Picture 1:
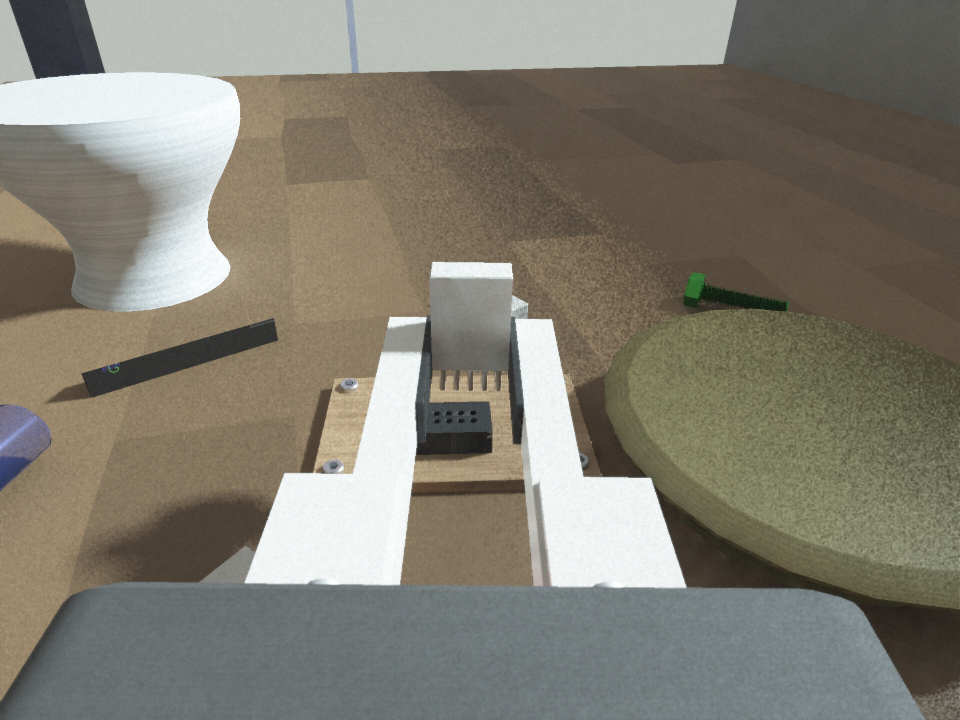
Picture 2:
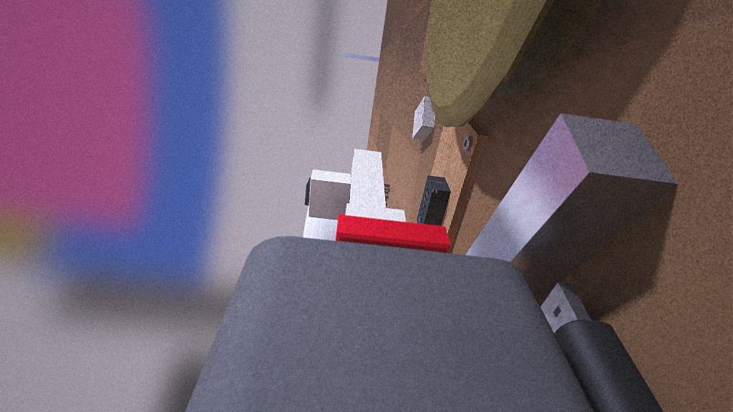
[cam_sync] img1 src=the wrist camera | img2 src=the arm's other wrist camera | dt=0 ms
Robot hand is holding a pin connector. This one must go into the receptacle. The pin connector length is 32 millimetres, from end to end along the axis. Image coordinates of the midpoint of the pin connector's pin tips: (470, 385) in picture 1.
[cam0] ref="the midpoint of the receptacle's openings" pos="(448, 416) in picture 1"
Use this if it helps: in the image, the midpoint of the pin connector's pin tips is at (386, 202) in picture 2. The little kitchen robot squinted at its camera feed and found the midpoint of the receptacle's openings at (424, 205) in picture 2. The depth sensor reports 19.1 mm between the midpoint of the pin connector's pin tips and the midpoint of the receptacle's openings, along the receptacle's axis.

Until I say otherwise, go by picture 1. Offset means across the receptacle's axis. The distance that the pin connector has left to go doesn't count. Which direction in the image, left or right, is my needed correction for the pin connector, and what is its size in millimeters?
Left, 5.8 mm
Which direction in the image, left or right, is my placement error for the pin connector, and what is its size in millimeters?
Right, 5.8 mm
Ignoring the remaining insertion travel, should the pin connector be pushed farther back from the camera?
Yes.
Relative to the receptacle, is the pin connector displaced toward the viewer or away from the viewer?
Toward the viewer
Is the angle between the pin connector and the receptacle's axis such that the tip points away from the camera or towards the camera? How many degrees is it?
0°
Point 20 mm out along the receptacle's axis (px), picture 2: (381, 200)
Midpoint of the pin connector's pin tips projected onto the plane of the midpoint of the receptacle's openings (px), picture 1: (469, 442)
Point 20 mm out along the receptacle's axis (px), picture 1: (448, 358)
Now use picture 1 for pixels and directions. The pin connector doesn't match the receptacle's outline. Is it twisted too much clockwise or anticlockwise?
clockwise
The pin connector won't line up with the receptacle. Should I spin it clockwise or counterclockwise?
Spin it 3° counterclockwise.
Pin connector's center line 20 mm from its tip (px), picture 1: (470, 316)
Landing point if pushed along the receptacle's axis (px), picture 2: (430, 207)
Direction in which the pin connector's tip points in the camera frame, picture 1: [-0.02, 0.83, 0.55]
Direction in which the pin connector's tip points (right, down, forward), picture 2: [0.99, 0.11, 0.08]
